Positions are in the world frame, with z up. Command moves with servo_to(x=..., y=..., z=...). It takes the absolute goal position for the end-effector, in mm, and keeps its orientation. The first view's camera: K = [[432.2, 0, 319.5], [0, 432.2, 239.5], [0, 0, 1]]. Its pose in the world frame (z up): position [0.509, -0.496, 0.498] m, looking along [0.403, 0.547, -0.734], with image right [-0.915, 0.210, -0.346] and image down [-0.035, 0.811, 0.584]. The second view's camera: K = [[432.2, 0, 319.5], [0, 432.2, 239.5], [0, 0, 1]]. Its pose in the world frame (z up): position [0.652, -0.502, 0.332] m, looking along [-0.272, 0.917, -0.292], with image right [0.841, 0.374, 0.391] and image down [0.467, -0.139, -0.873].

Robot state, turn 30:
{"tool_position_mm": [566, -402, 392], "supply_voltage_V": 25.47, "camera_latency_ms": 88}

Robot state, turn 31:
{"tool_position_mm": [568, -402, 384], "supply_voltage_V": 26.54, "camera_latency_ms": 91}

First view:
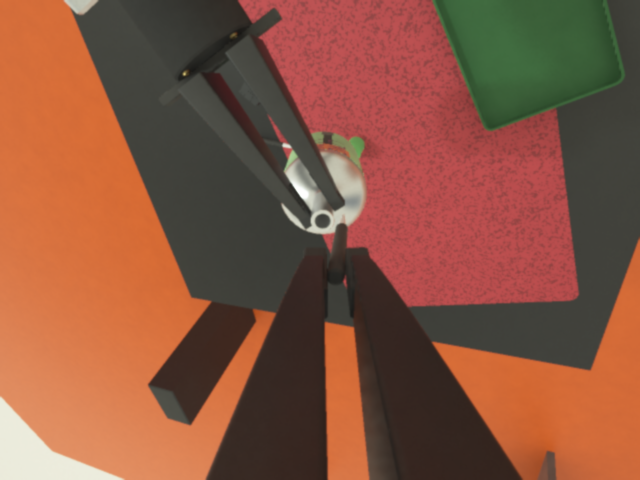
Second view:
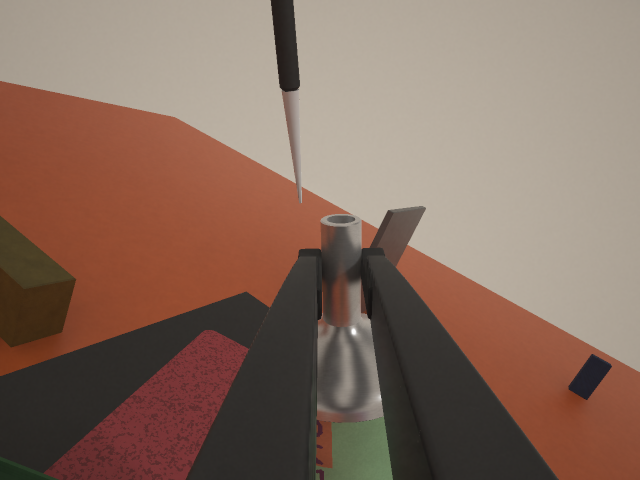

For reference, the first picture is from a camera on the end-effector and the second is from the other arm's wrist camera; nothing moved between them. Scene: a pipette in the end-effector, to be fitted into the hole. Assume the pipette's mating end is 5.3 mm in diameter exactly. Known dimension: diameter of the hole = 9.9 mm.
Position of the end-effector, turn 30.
[566, -402, 392]
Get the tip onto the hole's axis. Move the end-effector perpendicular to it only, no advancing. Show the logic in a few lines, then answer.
Now at [568, -402, 384]
Move by [12, 4, 6]
x: 568 + 12 = 580
y: -402 + 4 = -398
z: 384 + 6 = 390
Answer: servo_to(x=580, y=-398, z=390)
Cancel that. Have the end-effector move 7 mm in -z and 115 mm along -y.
servo_to(x=568, y=-517, z=377)
